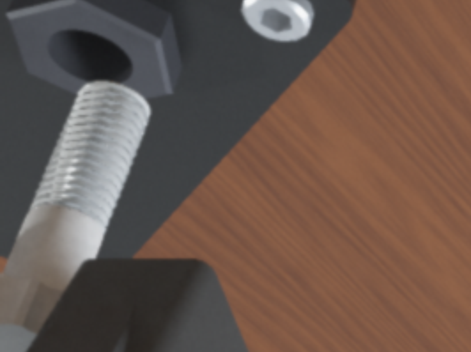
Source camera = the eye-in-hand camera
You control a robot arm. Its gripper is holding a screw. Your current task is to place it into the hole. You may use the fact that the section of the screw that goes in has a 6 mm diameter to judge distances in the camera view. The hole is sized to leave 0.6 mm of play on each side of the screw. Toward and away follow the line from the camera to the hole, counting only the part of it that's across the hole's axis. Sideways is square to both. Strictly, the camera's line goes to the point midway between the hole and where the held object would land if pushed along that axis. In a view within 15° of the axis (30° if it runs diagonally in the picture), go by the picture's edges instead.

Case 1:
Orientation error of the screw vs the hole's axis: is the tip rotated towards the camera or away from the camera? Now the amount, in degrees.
0°
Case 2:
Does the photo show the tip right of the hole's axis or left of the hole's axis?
right
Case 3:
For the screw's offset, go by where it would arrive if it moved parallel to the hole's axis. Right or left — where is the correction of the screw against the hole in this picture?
Left
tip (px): (115, 102)
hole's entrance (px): (90, 57)
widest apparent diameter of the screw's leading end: 72 px
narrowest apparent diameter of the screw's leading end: 38 px
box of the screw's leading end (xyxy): [80, 80, 150, 123]
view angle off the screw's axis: 53°
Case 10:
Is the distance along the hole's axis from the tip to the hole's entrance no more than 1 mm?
no
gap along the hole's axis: 5.2 mm
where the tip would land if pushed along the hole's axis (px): (132, 60)
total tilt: 0°
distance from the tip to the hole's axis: 3.8 mm
